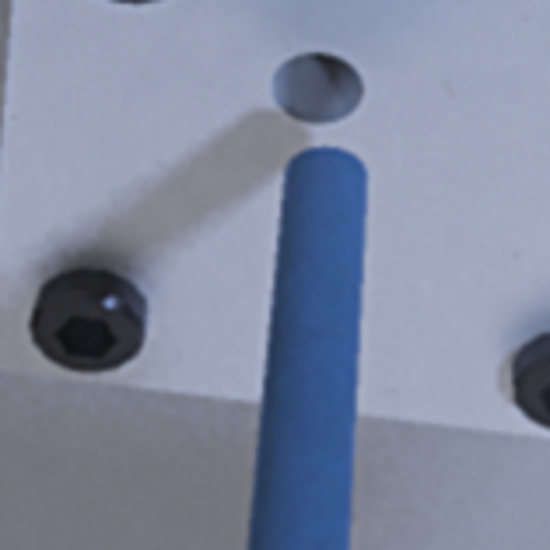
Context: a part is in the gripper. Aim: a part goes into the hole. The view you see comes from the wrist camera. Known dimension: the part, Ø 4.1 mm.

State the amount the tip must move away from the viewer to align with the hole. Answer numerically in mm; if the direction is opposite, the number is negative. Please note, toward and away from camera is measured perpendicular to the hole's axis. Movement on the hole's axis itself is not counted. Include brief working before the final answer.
Tip at (326, 177), hole at (317, 88)
Gap along the axis ≈ 5.6 mm
Pushed straight in, it lands at (333, 97)
Its miss has a component of 7.0 px away from the viewer
Scale that way ≈ 15.29 px/mm
Offset = 7.0 / 15.29 = 0.5 mm
So: -0.5

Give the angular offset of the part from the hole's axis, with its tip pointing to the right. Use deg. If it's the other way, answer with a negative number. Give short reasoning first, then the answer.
Tip at (326, 177)
10 mm back along its center line: (313, 348)
If it were straight, that would be at (310, 343)
The difference has a component of 3.1 px to the right
At about 23.0 px/mm, that's 3.1 / 23.0 = 0.1 mm
Its tail end leans asin(0.1 / 10) = 1° that way, so its tip points to the left
So: -1

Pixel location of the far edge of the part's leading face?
(323, 207)

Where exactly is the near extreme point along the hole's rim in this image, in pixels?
(320, 52)

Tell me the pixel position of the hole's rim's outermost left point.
(271, 84)

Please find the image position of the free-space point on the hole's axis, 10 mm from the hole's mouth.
(301, 238)
